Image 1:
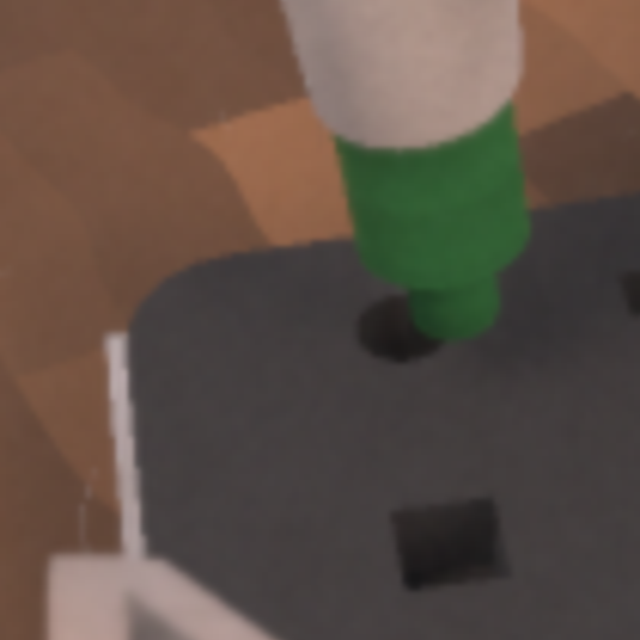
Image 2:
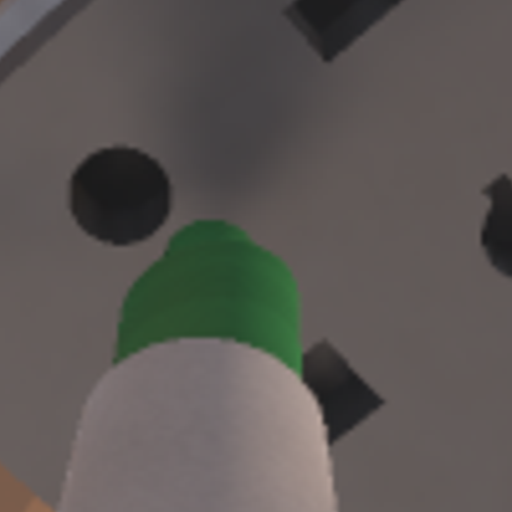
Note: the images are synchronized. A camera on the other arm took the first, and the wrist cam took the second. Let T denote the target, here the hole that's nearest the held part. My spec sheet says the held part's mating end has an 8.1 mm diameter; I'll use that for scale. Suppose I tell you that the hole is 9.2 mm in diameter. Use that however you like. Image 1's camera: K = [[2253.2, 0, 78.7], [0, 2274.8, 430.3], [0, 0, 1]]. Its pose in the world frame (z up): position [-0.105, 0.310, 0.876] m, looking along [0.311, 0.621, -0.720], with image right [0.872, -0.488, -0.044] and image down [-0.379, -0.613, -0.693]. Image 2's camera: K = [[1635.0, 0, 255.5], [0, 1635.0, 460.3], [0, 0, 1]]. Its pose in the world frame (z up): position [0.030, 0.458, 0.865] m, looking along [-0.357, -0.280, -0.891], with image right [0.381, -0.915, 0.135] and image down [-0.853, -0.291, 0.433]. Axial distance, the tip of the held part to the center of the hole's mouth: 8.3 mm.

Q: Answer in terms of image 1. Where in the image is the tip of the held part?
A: (455, 309)

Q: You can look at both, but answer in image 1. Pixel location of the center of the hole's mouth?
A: (403, 327)

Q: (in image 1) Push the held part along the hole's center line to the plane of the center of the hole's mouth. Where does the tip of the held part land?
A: (458, 373)

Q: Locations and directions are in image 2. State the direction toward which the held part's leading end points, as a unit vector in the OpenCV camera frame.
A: [0.00, -0.57, 0.82]

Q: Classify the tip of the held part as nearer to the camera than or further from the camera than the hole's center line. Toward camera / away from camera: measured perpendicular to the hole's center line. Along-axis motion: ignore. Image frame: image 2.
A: further

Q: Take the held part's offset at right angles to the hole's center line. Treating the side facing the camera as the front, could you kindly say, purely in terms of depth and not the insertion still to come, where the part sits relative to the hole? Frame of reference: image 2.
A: Behind it

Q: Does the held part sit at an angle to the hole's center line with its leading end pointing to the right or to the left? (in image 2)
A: right

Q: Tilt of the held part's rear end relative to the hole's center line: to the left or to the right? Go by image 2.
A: left

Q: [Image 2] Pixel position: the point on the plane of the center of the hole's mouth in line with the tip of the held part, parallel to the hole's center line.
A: (208, 223)

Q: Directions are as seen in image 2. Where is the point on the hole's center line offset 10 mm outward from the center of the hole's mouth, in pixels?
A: (117, 240)

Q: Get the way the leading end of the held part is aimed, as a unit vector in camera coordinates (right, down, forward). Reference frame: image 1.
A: [0.24, 0.65, 0.72]

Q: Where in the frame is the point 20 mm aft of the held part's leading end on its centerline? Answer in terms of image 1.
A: (427, 147)

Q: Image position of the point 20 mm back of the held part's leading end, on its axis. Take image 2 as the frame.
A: (205, 384)

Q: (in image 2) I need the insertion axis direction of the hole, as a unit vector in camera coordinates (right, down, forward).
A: [-0.05, -0.50, 0.86]

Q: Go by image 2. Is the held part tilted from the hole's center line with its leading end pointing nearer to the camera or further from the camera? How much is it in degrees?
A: 5 deg nearer

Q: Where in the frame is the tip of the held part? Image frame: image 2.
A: (211, 259)

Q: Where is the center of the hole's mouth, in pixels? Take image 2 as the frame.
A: (120, 196)

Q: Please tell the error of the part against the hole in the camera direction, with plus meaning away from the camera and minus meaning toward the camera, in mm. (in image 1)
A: -6.6 mm

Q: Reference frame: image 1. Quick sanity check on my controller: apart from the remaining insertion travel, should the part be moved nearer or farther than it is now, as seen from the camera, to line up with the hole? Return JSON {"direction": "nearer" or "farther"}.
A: {"direction": "farther"}

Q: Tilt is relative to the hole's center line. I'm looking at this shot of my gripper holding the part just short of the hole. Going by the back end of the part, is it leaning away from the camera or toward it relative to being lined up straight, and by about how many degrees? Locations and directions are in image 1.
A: Toward the camera, 2°

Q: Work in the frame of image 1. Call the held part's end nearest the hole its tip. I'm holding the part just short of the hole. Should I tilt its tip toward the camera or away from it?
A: Toward the camera.
